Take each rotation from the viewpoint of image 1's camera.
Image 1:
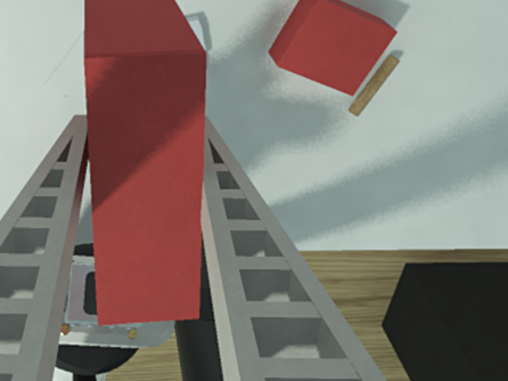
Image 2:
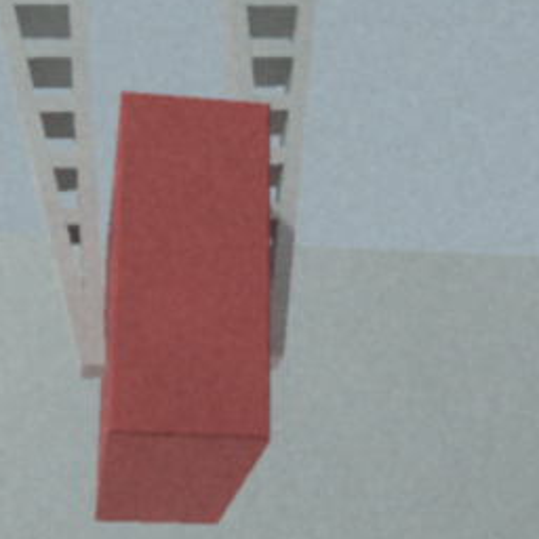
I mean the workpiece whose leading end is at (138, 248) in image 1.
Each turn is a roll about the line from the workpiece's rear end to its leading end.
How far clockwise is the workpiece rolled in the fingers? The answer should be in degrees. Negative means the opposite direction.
-5
